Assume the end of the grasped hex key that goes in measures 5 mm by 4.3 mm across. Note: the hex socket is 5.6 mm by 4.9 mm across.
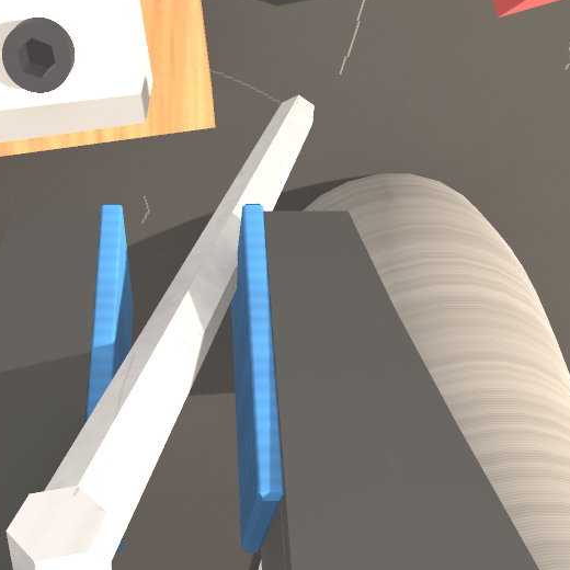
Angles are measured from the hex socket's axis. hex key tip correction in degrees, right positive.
-16.2
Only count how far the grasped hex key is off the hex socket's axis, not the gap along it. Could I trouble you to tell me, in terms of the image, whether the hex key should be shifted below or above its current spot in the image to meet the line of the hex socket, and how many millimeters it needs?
Above, 5.4 mm
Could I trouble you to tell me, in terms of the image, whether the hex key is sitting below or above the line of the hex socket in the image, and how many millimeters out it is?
Below, 5.4 mm
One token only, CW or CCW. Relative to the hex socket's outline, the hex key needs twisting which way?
CCW
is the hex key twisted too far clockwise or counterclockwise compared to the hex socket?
clockwise
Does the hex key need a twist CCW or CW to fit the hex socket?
It needs an 8.2° twist CCW.
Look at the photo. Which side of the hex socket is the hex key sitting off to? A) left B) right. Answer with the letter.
B
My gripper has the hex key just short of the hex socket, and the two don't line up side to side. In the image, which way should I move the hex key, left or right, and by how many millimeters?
Left, 35.7 mm
